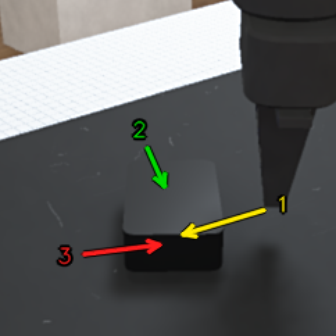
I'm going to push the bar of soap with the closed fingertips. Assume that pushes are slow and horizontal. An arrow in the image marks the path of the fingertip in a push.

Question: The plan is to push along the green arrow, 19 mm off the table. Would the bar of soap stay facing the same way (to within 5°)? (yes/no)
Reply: yes

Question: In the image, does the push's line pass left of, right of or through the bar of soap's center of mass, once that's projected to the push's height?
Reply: Through it

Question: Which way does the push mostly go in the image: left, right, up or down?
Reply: down

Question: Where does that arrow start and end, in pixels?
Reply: From (147, 148) to (164, 186)
